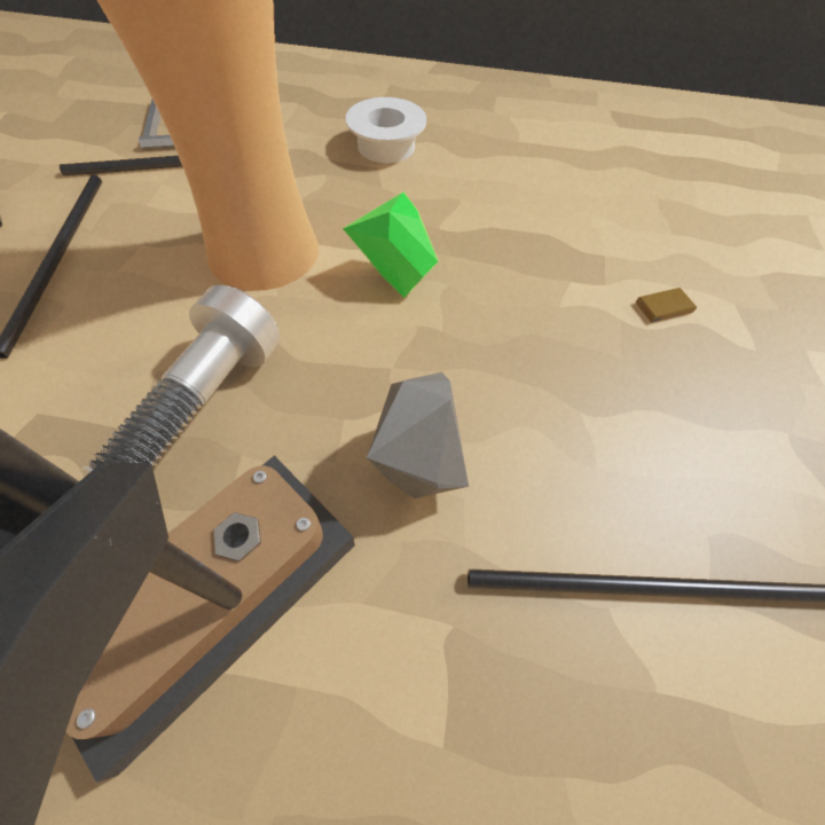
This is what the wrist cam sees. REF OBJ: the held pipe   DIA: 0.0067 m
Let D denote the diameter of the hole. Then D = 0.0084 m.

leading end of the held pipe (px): (230, 597)
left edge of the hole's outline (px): (223, 535)
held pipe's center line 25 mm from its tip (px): (201, 580)
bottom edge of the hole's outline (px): (233, 548)
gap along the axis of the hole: 2.4 mm
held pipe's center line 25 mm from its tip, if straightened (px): (201, 580)
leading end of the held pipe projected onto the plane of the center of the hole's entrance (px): (233, 598)
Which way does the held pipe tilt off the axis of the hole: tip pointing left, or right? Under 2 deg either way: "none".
none
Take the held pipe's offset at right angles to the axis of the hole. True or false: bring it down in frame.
False
